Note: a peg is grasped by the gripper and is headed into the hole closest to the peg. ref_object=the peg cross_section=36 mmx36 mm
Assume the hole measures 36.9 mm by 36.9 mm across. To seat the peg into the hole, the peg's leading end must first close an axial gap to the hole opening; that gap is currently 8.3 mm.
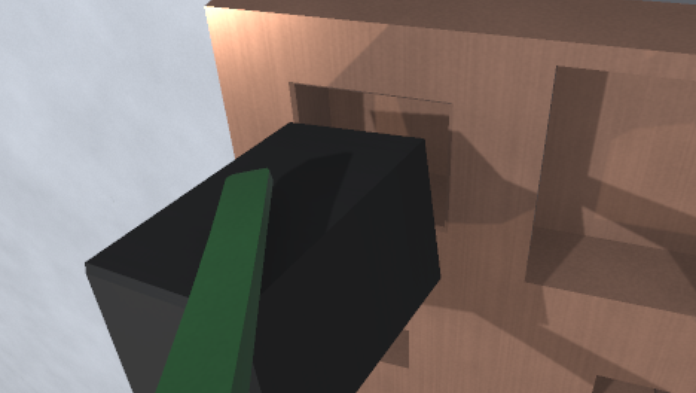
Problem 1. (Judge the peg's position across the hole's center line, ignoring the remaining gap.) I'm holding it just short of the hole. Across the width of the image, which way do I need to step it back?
To the left.

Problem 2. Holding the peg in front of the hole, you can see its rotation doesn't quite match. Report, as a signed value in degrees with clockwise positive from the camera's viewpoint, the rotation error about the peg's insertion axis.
-10 degrees

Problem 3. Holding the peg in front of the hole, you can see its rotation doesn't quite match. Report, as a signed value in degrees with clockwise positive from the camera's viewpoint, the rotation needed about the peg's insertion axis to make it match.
+10 degrees

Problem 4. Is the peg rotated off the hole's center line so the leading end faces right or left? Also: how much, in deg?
15° right

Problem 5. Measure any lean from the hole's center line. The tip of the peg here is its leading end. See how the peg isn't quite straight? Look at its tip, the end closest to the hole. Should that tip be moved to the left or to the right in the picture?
Left

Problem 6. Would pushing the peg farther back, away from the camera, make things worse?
Yes

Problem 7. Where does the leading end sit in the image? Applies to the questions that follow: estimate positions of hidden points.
(366, 196)

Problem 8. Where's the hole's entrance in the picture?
(371, 160)

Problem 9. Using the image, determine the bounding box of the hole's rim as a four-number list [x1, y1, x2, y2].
[292, 85, 448, 229]

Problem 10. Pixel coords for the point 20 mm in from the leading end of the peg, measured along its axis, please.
(318, 242)

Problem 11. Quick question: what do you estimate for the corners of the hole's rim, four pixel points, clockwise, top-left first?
(292, 85), (448, 106), (443, 229), (307, 204)

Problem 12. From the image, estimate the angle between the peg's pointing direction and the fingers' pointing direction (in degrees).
33

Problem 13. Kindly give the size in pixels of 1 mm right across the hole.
4.1

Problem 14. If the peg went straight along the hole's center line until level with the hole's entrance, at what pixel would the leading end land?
(377, 174)

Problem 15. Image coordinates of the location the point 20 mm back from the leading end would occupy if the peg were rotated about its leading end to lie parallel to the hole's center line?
(338, 256)

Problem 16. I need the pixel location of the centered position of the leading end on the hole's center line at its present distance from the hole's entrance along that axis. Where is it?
(360, 181)
